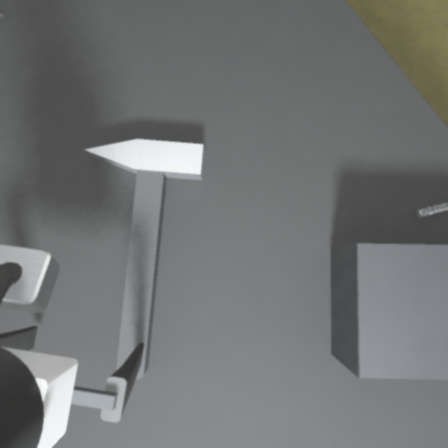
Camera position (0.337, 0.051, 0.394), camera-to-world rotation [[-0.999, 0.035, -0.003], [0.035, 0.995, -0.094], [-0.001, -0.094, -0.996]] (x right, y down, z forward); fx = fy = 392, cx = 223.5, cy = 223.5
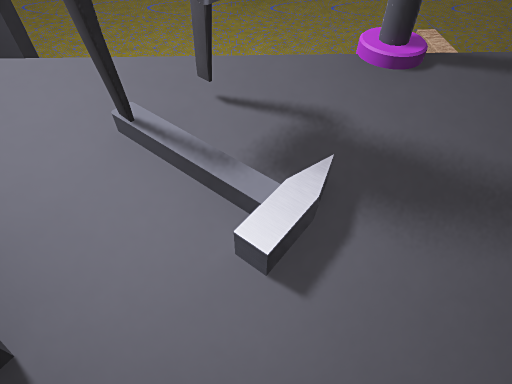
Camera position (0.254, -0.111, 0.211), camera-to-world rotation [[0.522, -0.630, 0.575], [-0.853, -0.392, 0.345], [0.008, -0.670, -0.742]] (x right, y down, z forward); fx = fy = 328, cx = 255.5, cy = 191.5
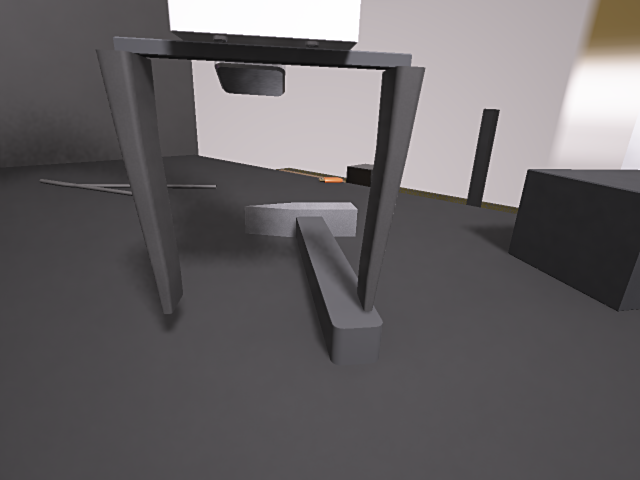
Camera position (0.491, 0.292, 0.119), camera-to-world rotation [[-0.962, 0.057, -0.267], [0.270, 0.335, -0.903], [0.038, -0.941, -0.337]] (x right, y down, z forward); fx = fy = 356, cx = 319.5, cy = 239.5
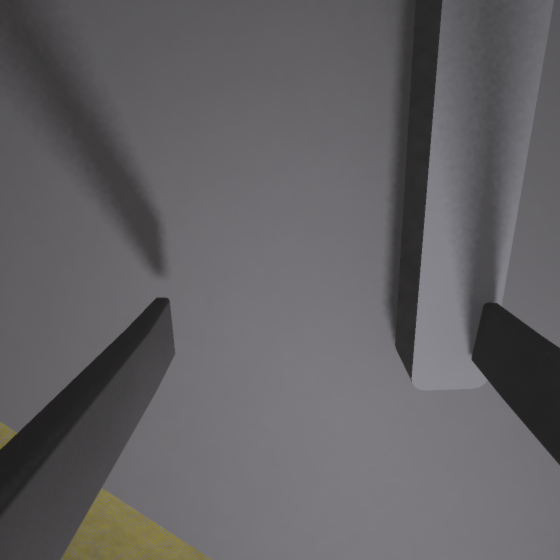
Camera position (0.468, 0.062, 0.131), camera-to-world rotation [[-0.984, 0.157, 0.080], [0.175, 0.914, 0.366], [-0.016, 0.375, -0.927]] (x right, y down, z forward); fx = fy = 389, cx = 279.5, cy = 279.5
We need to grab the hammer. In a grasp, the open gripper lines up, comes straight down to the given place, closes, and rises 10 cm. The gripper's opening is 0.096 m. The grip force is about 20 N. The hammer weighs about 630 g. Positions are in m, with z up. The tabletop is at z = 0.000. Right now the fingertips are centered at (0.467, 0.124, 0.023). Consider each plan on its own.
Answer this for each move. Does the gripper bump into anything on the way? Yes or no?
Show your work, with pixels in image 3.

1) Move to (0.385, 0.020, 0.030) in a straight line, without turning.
Path of the gripper's tip: (271, 302) to (349, 225)
Height above the table: 0.023 m to 0.030 m
Nothing is in the way.
Answer: No

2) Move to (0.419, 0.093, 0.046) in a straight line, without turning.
Path of the gripper's tip: (271, 302) to (339, 237)
Height above the table: 0.023 m to 0.046 m
Nothing is in the way.
Answer: No

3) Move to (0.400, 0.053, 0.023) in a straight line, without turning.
Path of the gripper's tip: (271, 302) to (344, 246)
Height above the table: 0.023 m to 0.023 m
Nothing is in the way.
Answer: No
